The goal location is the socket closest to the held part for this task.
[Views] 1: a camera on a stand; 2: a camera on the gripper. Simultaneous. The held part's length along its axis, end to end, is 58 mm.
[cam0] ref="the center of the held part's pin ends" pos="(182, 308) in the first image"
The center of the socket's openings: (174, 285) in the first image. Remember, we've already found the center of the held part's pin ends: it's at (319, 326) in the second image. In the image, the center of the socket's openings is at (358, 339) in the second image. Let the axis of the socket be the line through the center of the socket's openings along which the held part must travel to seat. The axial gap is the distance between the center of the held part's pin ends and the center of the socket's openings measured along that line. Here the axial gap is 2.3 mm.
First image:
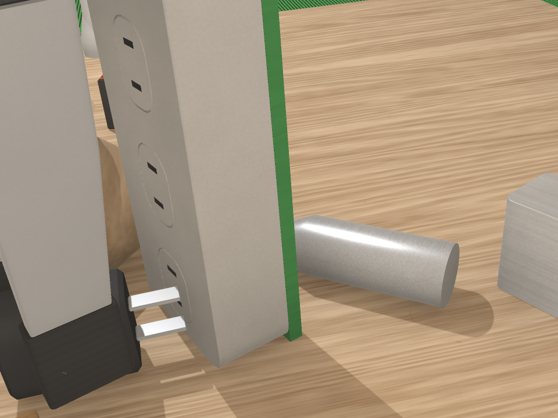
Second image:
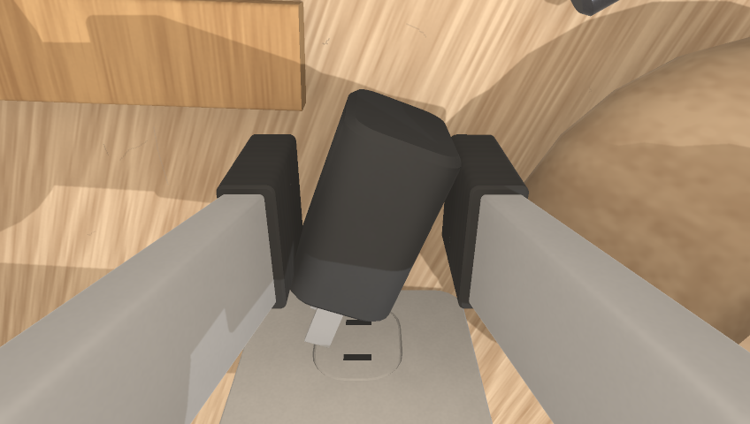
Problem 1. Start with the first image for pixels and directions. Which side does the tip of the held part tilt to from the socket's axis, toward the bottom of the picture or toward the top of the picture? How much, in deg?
down, 12 degrees
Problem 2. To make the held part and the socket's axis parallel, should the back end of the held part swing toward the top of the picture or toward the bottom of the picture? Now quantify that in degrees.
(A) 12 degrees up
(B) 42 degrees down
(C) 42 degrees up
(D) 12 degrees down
D
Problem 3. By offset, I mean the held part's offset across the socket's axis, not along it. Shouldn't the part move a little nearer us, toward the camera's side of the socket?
No
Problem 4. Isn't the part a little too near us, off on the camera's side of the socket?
Yes
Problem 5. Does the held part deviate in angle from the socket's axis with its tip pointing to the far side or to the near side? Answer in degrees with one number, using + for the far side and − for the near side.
-17
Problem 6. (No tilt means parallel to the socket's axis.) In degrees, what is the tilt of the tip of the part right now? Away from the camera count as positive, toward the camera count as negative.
-17°
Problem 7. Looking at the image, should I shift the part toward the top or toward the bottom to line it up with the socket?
Shift it toward the top of the image.
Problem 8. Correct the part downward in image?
No
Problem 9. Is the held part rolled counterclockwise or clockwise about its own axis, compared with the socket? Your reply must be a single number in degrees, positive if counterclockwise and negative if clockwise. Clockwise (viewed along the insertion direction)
0
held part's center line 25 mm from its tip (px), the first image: (107, 324)
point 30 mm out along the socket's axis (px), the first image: (92, 321)
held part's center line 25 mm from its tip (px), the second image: (351, 248)
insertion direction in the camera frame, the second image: [0.00, 0.88, 0.47]
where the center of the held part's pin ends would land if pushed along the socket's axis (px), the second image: (319, 333)
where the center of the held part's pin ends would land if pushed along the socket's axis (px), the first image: (188, 305)
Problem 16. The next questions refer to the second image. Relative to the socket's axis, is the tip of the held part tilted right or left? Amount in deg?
left, 20 degrees
